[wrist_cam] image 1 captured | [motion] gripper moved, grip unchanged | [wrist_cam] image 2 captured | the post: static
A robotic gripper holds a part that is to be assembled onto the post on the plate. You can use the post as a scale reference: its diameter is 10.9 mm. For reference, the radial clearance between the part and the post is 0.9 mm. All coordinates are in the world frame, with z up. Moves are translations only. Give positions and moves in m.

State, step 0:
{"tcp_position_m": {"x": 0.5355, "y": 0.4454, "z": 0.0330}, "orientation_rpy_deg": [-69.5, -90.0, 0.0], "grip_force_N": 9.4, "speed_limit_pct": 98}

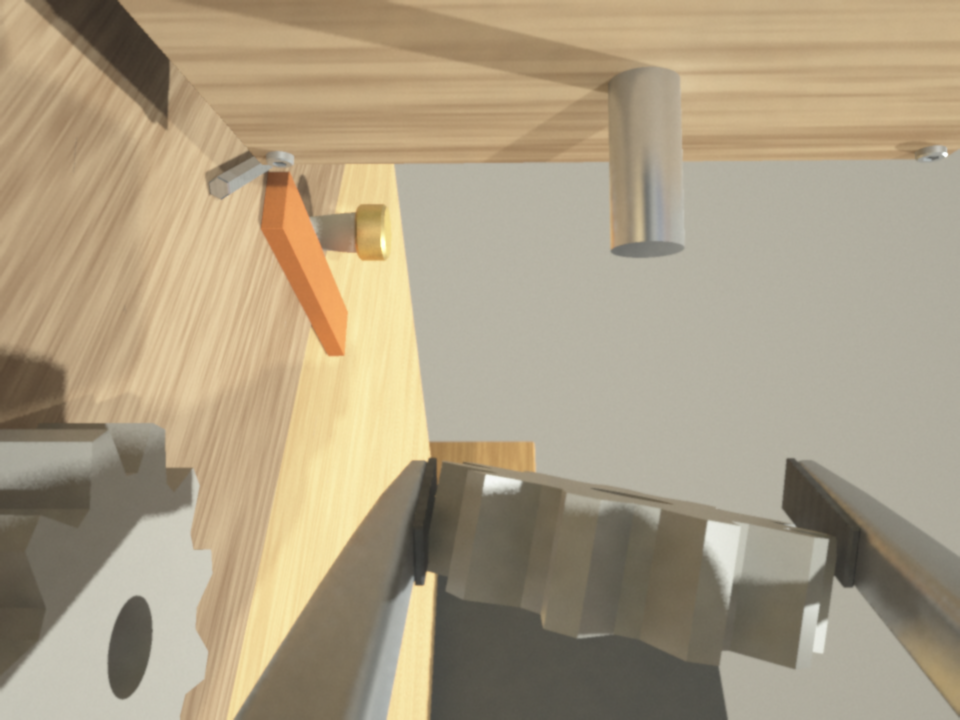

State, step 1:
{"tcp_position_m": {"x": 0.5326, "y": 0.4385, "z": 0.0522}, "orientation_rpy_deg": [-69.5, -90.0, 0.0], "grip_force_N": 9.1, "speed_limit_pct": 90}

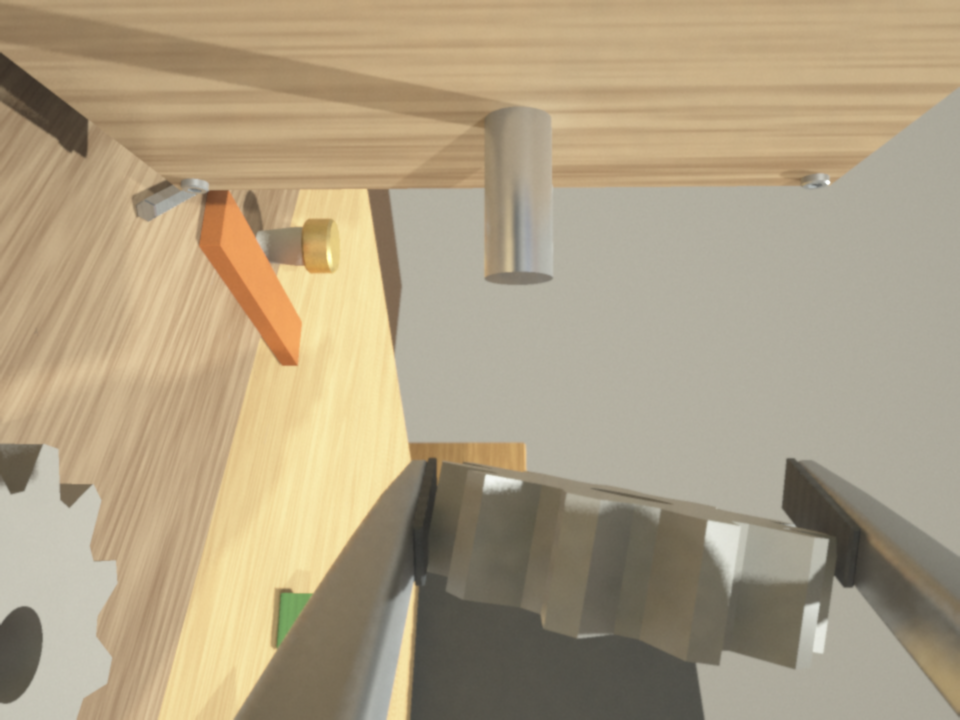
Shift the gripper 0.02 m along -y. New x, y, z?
{"x": 0.5326, "y": 0.4185, "z": 0.0522}
